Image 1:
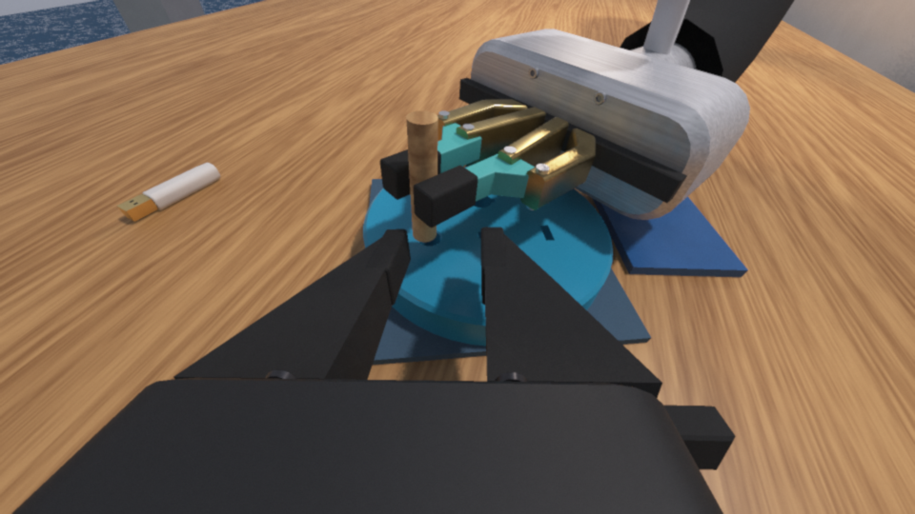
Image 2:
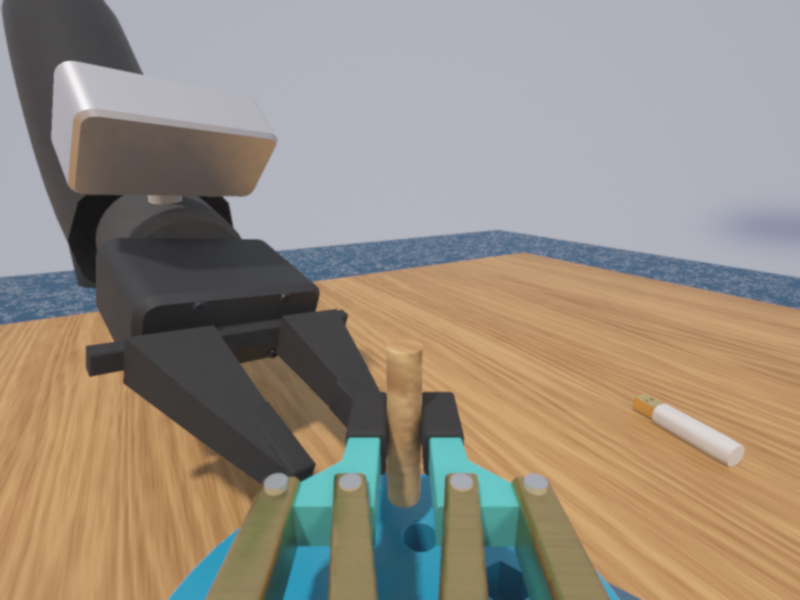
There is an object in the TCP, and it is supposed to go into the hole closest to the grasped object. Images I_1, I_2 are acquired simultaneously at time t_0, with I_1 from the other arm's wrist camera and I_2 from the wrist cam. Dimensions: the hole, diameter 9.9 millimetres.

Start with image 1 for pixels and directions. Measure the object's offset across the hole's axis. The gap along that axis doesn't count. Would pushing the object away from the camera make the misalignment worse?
No

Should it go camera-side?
No.

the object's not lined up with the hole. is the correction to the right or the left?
to the right
